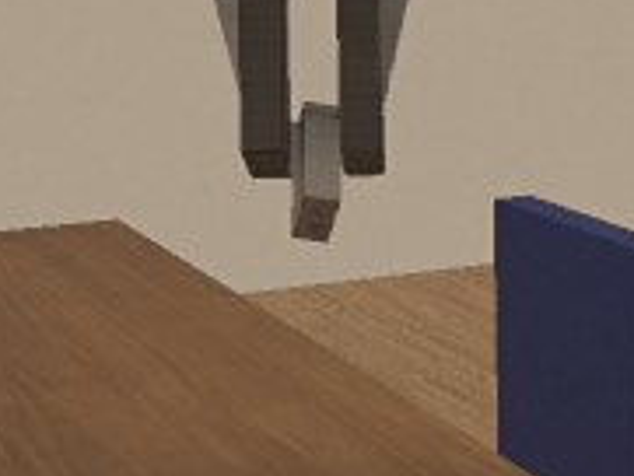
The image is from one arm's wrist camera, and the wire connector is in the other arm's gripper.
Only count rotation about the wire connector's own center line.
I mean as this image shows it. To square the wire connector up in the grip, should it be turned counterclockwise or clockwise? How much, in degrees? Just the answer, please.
counterclockwise, 15.3 degrees
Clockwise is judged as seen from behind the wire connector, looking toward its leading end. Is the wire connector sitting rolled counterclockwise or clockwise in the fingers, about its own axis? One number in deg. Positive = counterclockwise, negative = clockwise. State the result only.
15.3
